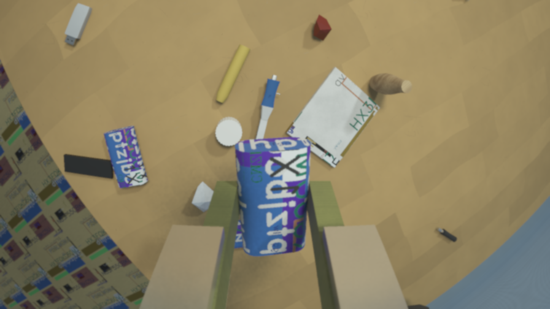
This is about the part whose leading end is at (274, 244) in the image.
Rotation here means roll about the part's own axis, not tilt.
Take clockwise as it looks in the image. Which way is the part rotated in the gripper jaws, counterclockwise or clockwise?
Counterclockwise
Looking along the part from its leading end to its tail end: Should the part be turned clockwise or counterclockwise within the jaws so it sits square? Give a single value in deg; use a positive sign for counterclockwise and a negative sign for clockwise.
9
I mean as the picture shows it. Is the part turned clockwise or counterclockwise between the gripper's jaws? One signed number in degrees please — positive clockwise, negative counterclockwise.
-9
